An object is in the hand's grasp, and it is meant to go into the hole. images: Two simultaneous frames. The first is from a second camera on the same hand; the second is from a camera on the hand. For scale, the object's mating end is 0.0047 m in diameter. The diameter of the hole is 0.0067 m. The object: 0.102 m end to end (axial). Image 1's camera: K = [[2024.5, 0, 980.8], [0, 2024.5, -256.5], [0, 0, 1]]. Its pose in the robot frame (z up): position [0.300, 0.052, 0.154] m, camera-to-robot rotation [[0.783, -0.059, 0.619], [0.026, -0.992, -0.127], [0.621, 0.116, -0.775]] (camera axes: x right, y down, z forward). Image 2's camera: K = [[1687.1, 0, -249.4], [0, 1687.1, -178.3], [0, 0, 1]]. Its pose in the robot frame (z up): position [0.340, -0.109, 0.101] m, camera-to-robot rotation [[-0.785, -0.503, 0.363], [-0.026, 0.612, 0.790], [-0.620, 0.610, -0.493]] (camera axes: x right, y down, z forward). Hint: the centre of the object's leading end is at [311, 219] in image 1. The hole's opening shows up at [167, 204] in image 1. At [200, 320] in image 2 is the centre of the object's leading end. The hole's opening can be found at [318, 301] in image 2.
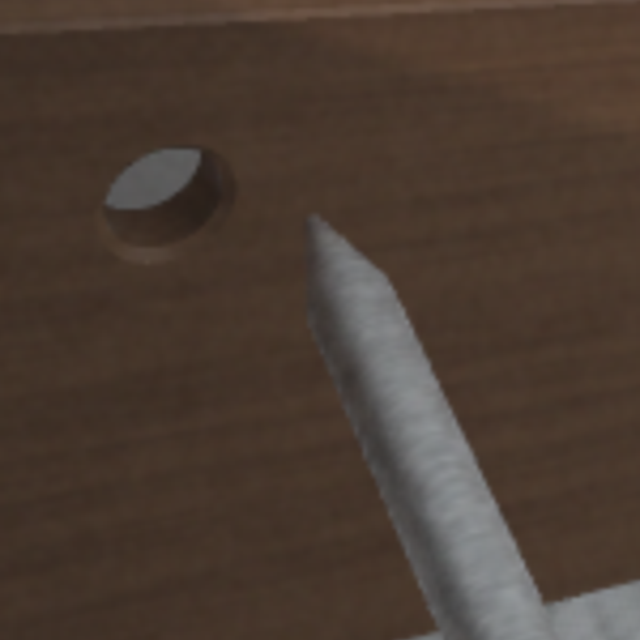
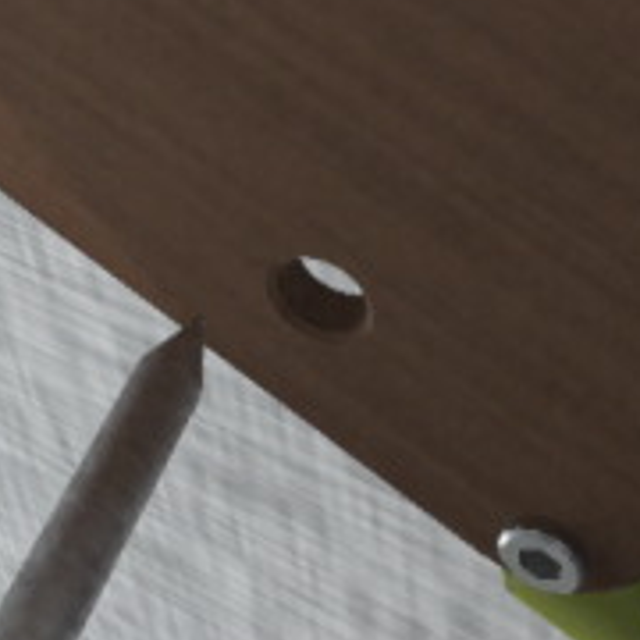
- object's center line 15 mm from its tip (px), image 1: [395, 404]
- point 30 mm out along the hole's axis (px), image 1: [345, 533]
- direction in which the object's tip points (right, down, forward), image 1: [-0.52, -0.48, 0.70]
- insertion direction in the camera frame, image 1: [-0.58, -0.36, 0.73]
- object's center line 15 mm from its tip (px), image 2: [128, 455]
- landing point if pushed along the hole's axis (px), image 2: [234, 264]
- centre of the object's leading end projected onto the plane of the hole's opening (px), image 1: [275, 162]

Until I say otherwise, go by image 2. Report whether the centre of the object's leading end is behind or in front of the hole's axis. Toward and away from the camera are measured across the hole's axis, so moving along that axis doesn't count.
behind

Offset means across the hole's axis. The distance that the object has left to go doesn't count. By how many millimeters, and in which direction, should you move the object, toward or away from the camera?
1.3 mm toward the camera

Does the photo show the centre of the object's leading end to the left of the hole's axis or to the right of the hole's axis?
left

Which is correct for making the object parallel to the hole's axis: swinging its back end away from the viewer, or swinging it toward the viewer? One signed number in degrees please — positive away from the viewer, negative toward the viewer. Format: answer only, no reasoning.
7.9

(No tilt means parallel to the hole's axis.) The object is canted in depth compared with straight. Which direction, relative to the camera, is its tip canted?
Away from the camera

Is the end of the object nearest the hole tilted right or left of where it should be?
left

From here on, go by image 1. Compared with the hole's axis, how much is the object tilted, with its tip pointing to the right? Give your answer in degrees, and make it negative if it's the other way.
5.0

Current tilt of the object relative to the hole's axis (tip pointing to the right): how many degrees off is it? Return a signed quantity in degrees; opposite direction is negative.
5.0
